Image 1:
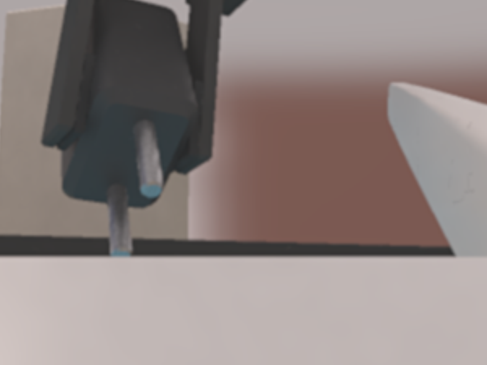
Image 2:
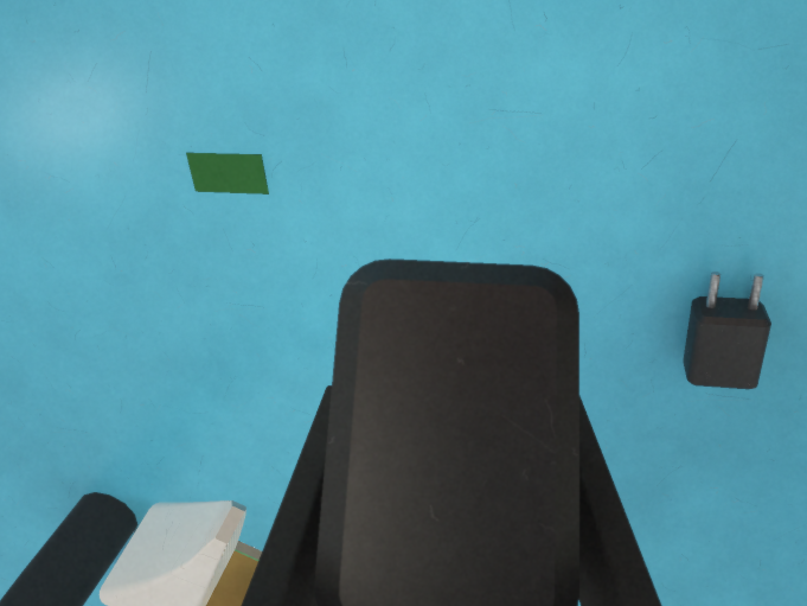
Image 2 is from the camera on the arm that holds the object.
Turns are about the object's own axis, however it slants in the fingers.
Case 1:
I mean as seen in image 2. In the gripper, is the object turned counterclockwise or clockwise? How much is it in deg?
Clockwise, 3°
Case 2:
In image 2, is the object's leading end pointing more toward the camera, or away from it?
Away
